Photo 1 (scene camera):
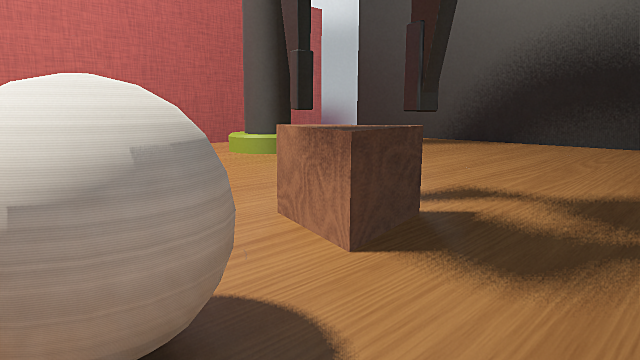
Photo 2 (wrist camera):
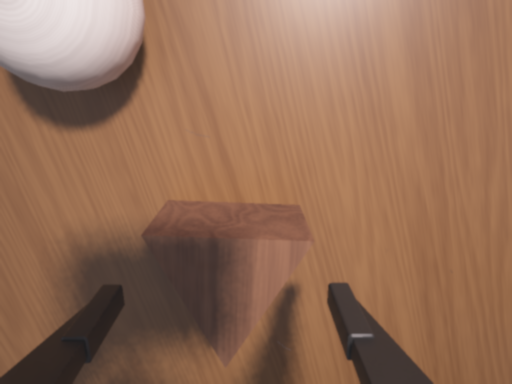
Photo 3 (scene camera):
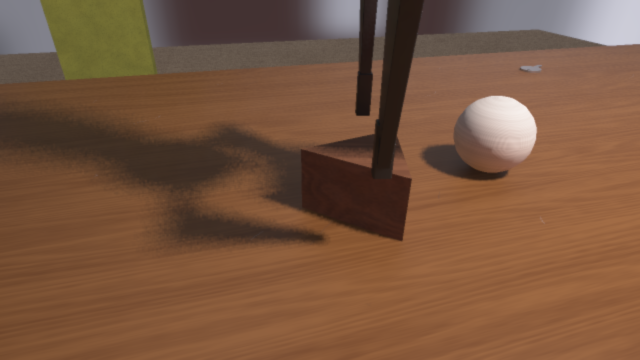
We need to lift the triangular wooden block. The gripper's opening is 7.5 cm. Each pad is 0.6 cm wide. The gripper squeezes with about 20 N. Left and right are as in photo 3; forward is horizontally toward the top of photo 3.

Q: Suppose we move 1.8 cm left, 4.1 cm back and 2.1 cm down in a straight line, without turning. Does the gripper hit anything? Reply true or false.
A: true
